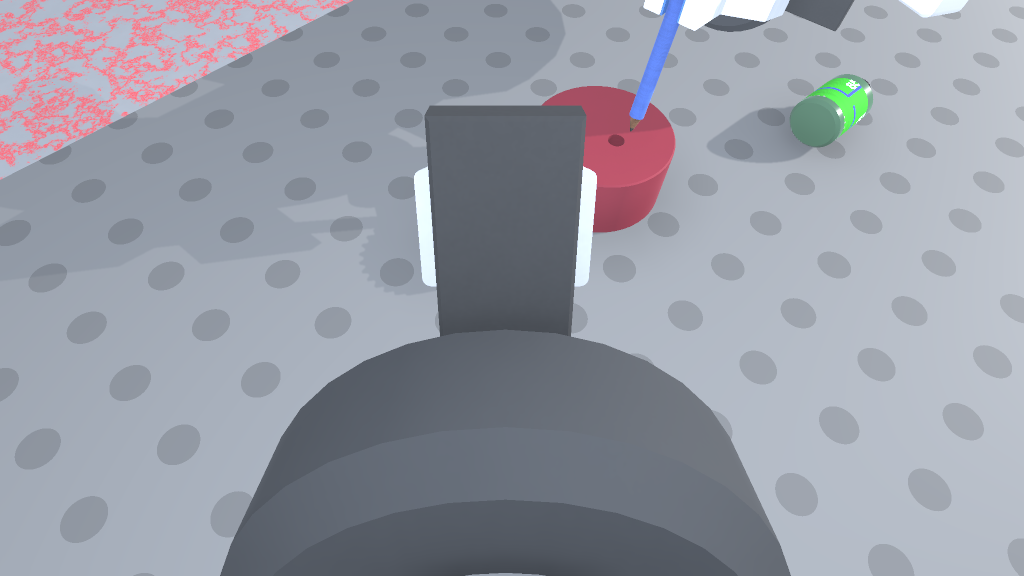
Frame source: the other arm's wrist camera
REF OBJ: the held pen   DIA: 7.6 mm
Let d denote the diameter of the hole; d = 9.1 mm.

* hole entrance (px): (616, 140)
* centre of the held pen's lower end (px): (630, 131)
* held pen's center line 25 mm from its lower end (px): (646, 87)
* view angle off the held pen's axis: 61 degrees
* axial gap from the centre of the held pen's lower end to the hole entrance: 10.7 mm
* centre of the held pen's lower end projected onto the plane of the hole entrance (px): (626, 146)
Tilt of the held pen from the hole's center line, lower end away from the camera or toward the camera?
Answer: toward
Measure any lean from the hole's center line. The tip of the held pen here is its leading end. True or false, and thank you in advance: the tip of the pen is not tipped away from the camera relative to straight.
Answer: True
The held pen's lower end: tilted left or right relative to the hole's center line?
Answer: left
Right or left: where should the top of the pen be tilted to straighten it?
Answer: left
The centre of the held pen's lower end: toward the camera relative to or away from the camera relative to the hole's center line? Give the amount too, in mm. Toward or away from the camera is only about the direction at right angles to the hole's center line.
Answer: toward, 2.8 mm
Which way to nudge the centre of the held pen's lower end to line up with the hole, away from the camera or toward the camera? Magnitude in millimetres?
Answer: away, 2.8 mm
